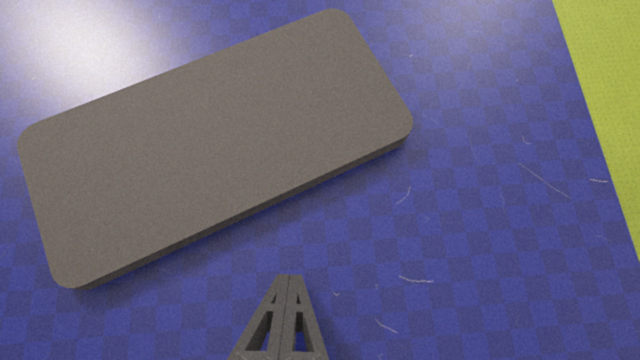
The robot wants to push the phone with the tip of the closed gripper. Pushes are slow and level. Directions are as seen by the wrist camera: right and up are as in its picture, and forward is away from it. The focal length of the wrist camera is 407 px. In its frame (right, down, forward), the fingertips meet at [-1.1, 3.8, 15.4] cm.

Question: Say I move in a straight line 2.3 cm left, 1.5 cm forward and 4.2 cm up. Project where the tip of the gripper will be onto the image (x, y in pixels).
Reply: [237, 168]

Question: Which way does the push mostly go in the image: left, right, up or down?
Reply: up

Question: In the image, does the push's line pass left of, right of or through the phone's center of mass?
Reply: Through it

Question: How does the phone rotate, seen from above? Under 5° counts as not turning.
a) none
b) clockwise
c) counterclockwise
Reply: a
